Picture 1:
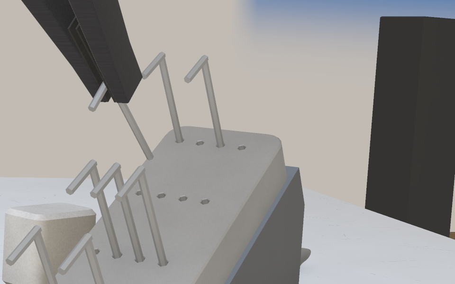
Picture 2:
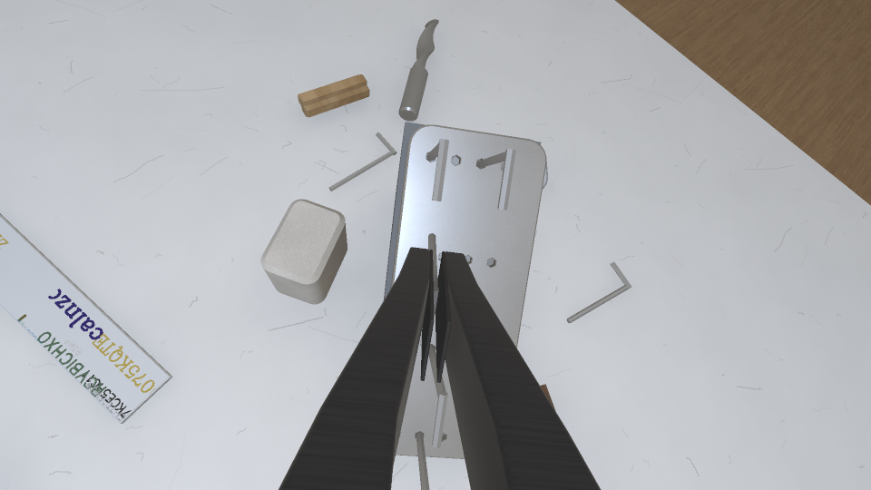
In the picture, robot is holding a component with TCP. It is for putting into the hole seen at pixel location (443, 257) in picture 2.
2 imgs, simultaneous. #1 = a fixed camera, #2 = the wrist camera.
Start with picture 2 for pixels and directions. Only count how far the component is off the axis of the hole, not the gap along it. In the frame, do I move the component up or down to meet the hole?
down

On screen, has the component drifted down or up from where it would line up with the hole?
Up

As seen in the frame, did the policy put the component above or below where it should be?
Above

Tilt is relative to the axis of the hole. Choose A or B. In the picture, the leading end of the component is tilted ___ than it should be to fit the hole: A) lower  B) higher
B

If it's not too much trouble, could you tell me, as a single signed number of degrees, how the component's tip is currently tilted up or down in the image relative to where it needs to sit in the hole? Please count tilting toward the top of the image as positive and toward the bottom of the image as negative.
+13°

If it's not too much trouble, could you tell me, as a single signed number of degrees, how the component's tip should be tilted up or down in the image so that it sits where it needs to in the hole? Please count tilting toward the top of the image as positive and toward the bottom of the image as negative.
-13°

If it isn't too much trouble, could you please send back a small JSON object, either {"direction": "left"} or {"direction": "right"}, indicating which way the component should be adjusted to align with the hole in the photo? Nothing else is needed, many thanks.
{"direction": "right"}

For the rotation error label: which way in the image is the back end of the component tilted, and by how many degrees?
Left, 5°

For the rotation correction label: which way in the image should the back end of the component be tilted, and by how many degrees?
Right, 5°

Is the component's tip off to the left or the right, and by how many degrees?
The right, 5°
